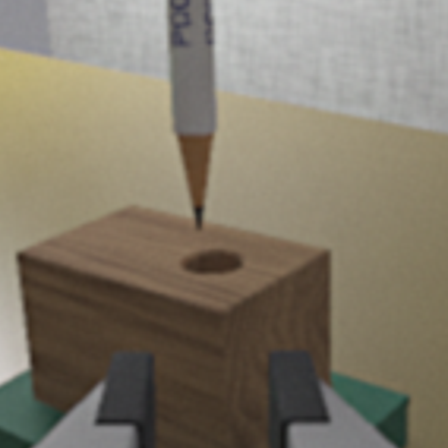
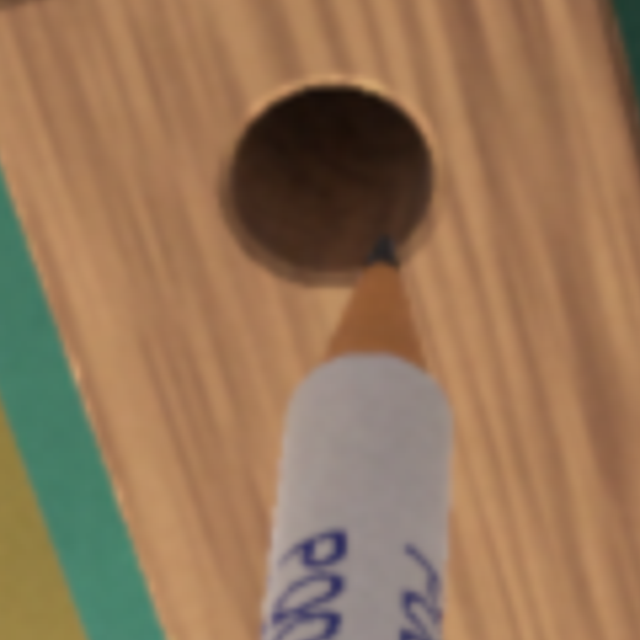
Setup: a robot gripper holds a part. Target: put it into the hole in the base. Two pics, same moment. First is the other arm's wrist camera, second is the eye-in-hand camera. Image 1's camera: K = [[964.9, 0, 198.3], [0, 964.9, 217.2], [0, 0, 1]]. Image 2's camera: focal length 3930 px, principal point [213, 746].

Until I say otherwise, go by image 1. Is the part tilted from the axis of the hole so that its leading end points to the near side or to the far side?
near side

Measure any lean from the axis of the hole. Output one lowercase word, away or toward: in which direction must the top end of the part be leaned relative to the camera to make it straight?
toward

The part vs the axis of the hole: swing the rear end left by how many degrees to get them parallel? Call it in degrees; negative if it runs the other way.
1

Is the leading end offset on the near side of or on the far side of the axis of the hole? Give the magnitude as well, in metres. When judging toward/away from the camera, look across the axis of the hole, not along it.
near side, 0.002 m

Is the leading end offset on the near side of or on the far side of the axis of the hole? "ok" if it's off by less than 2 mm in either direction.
ok
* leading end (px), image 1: [199, 229]
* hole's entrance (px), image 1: [213, 261]
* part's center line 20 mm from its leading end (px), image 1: [195, 136]
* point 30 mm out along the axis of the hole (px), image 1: [206, 129]
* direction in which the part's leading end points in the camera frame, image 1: [0.04, 0.97, 0.22]
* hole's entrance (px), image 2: [332, 184]
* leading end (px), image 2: [384, 241]
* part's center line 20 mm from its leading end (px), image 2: [370, 414]
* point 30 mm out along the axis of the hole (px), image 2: [343, 396]
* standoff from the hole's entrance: 0.008 m
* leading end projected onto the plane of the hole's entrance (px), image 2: [380, 186]
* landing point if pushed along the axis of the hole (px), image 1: [201, 265]
